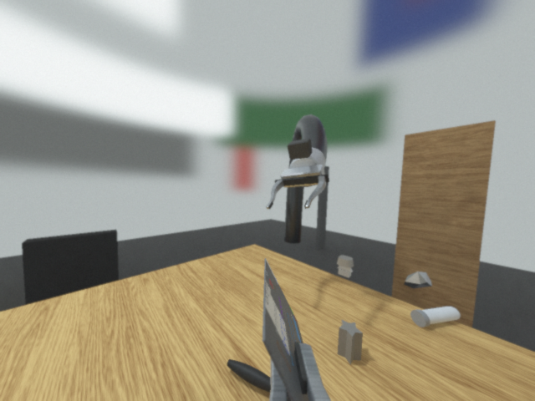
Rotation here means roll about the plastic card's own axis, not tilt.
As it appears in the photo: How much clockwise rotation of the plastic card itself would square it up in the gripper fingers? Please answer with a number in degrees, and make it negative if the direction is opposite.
+29
